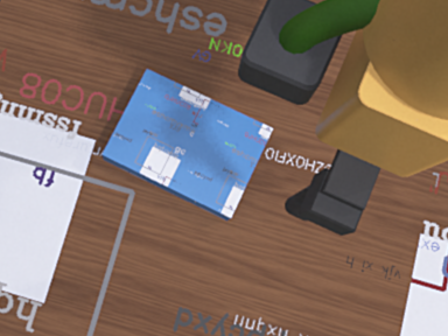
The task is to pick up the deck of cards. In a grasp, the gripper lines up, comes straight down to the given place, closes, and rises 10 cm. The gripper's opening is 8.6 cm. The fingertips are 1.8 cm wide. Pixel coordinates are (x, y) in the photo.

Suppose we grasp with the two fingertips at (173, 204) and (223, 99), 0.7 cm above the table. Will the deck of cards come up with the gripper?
Yes
